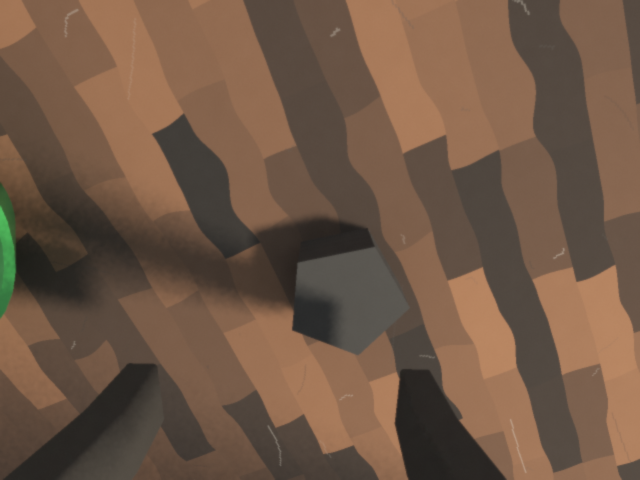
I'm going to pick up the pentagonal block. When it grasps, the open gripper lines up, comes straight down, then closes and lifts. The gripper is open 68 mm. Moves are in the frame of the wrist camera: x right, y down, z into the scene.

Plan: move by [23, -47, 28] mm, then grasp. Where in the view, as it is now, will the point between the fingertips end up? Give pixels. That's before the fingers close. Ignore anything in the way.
[352, 232]

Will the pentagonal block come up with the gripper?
Yes

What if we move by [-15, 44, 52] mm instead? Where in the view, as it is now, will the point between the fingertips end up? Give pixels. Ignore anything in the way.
[257, 450]

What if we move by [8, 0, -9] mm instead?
[306, 409]

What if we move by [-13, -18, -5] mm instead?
[231, 338]

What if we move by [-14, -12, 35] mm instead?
[250, 326]

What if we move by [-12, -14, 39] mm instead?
[259, 318]

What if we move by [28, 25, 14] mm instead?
[371, 457]
